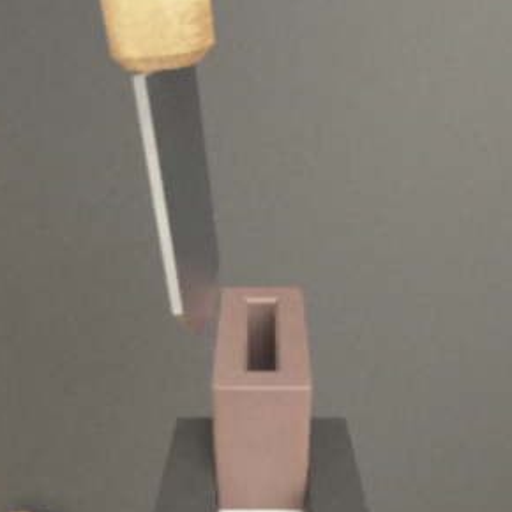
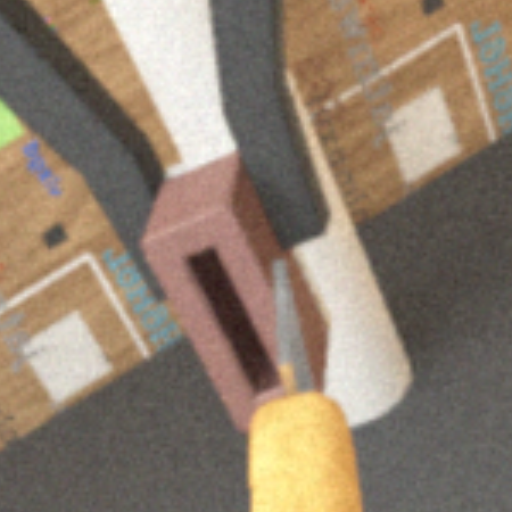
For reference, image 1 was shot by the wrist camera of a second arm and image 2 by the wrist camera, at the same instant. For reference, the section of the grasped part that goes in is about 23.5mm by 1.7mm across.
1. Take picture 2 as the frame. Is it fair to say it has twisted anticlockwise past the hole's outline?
No

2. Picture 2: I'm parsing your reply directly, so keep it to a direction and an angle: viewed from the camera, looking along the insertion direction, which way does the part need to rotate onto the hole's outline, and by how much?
counterclockwise 12.4°

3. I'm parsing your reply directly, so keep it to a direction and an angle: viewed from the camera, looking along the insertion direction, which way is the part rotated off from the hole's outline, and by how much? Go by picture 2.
clockwise 12.4°

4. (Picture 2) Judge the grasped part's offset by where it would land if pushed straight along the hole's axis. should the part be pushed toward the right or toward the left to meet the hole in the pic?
toward the left

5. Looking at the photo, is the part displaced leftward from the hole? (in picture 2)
No

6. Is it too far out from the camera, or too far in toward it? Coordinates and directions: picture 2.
Too far in toward the camera, 6 mm.

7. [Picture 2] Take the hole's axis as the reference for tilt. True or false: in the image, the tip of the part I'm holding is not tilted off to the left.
False

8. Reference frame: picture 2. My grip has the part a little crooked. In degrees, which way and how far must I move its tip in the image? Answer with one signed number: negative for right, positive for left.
-5.2°

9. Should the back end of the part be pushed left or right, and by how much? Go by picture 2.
Left, 5.2°
